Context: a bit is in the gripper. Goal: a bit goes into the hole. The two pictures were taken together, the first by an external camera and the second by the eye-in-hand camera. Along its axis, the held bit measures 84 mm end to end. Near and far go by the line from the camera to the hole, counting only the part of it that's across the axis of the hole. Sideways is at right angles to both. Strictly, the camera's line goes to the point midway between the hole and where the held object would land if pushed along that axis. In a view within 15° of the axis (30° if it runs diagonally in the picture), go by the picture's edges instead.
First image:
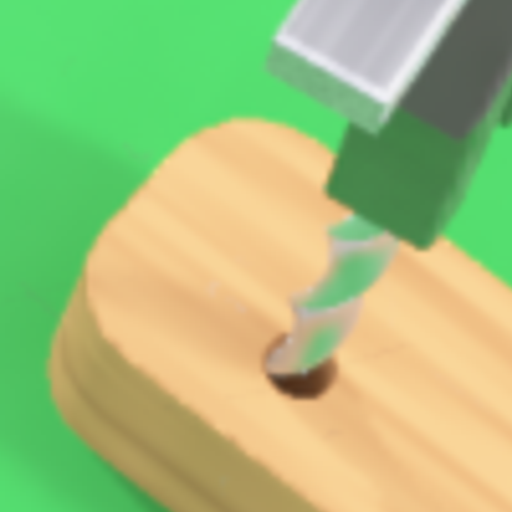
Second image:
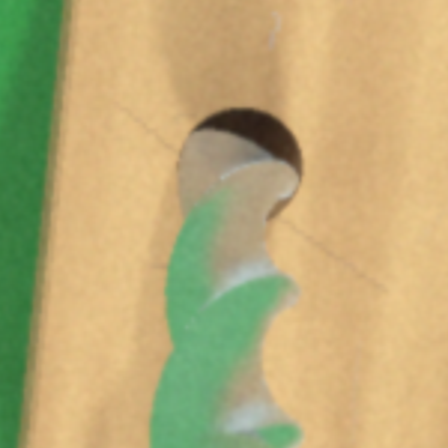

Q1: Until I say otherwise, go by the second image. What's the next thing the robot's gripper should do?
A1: Swing the bit's back end 5° to the right, pivoting on its leading end. Shift the bit 1 mm further from the camera. Then slide it straight in.
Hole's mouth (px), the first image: [300, 365]
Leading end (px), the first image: [296, 355]
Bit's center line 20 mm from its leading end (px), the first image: [335, 284]
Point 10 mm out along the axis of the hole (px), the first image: [322, 324]
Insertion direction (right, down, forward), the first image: [-0.05, 0.39, 0.92]
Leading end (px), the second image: [238, 165]
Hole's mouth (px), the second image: [240, 167]
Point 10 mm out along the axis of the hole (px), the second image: [252, 219]
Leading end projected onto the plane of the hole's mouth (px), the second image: [236, 155]
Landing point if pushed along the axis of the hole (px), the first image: [292, 363]
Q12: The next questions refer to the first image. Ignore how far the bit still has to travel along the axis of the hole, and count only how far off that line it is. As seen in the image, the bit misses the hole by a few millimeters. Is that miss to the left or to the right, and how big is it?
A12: To the left, 1 mm
